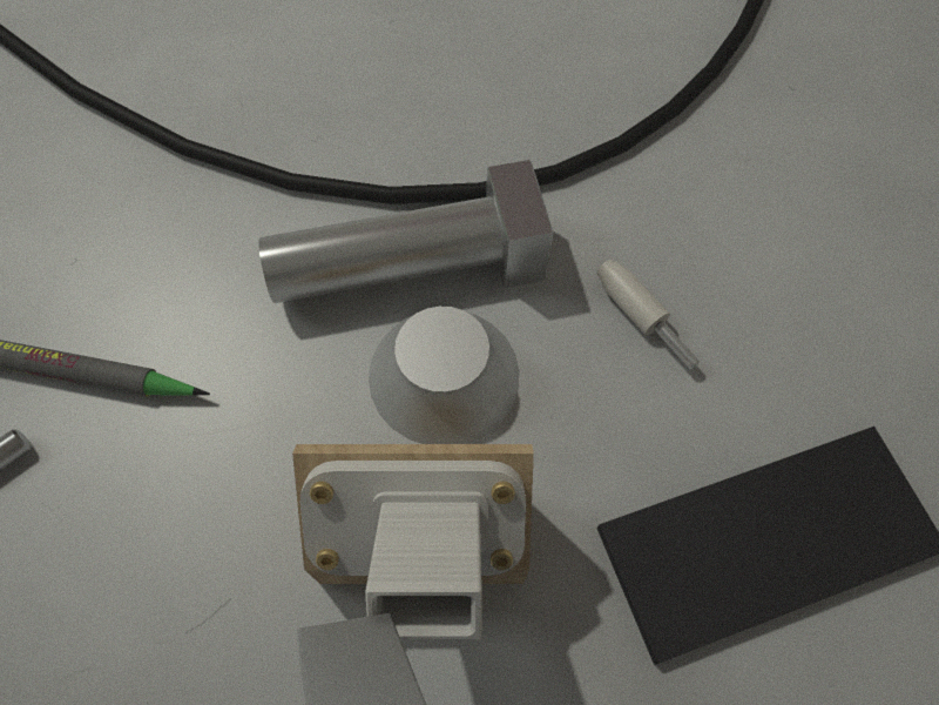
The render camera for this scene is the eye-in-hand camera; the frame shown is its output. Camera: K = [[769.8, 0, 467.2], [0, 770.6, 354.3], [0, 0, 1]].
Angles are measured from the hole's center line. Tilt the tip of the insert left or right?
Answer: Right

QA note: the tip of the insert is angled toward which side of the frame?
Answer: Left

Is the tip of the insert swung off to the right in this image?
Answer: No.

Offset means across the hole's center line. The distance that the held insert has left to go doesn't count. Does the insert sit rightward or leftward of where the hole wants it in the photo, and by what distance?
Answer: Leftward, 14.9 mm

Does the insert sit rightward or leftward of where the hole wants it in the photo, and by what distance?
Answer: Leftward, 14.9 mm

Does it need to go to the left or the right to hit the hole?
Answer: right

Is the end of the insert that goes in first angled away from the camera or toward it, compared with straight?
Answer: away

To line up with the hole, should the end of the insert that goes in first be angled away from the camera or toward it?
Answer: toward

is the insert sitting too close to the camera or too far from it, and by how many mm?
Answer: too far from the camera, 3.4 mm

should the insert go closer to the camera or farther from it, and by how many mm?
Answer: closer to the camera, 3.4 mm

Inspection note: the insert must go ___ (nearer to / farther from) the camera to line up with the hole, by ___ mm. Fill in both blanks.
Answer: Nearer to, 3.4 mm
